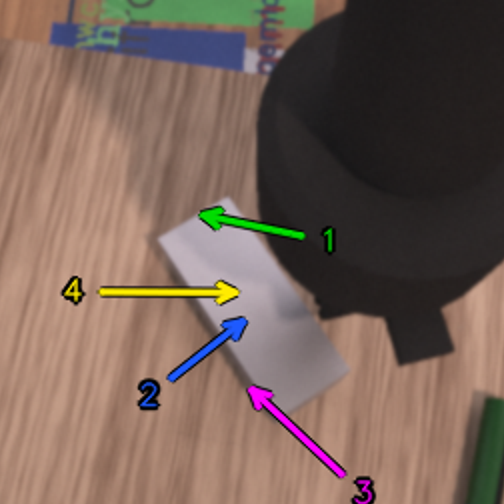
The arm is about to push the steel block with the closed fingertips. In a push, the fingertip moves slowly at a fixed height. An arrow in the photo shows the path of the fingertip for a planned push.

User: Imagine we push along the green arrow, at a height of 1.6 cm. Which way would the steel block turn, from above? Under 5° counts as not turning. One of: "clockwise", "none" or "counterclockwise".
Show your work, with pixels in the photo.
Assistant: The push goes from [301, 235] to [203, 215].
In the photo, it goes mostly left.
The center of mass is at [252, 312].
The push's line passes above the center of mass.
Pushing left, above the center of mass, turns it counterclockwise.
Answer: counterclockwise
